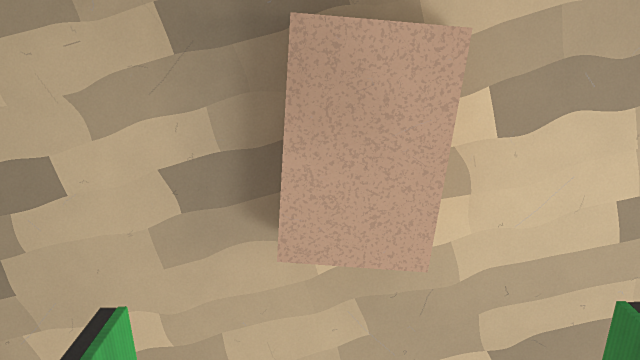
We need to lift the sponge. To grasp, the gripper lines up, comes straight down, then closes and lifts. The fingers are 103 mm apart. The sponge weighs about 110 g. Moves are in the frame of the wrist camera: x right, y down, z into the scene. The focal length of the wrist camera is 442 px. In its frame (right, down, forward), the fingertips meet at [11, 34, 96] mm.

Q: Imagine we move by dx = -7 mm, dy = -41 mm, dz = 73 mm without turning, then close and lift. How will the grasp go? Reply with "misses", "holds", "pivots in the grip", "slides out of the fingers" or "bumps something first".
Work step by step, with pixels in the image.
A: Open fingertips: [195, 161] and [464, 157]
Their height above the table: 14 mm
Way in: clear.
The fingers overlap it by 11 mm from their tips.
Width at the pads: 59 mm
Once gripped, the pads press on it head-on.
Weight: about 110 g
Center of mass: [362, 146], 5 mm horizontally from the middle of where it's gripped
The pads can hold that.
Answer: holds
